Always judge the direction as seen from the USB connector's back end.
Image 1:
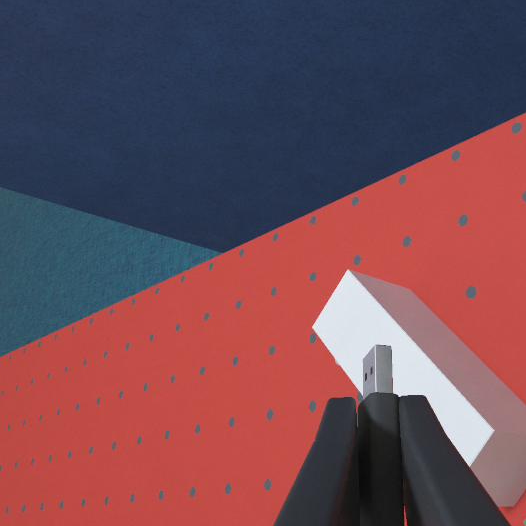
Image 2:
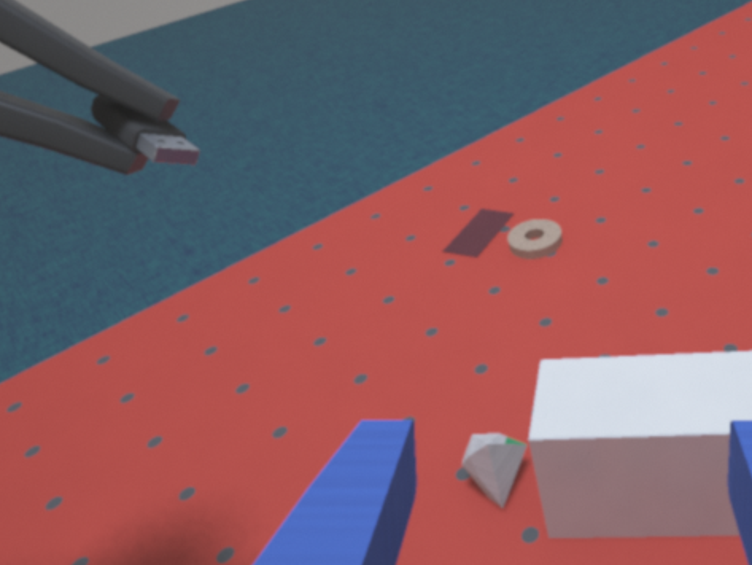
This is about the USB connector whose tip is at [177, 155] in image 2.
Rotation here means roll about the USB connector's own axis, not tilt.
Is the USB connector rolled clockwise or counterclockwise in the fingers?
Clockwise
